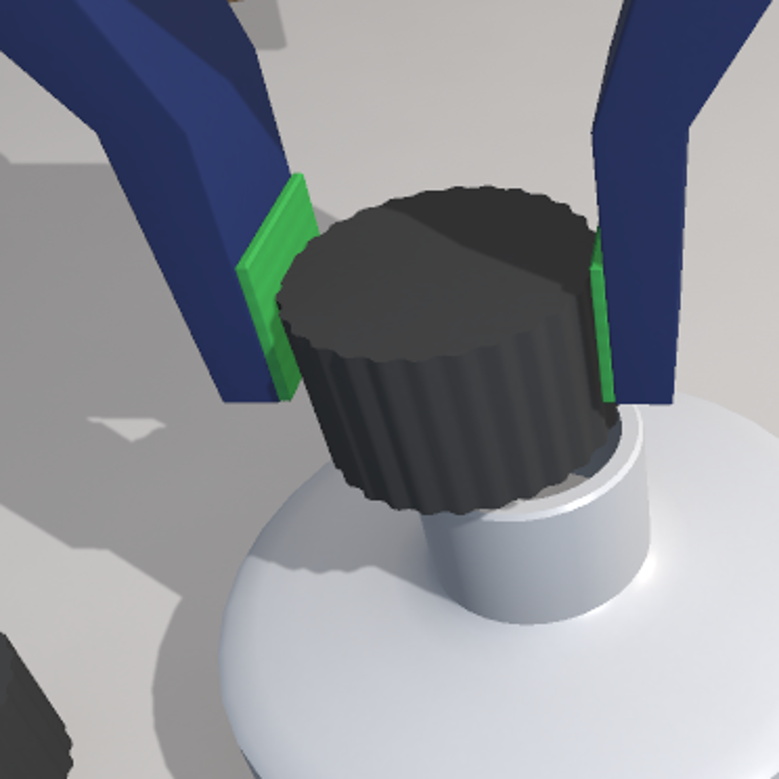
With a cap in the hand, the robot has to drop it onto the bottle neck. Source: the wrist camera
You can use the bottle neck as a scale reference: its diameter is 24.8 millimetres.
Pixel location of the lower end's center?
[476, 412]

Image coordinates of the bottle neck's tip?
[525, 432]

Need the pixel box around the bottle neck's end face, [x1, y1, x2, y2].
[410, 363, 638, 513]

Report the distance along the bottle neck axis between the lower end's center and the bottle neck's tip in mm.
2.7 mm

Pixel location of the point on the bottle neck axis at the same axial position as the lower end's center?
[522, 413]

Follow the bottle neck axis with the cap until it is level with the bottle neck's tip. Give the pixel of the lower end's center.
[480, 432]

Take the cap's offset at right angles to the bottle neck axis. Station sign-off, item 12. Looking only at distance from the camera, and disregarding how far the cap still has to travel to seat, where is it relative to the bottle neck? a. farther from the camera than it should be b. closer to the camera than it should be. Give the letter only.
a

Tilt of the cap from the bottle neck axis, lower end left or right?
Right

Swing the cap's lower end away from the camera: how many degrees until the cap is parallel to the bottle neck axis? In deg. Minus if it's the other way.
1

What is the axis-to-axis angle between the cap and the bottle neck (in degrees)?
3
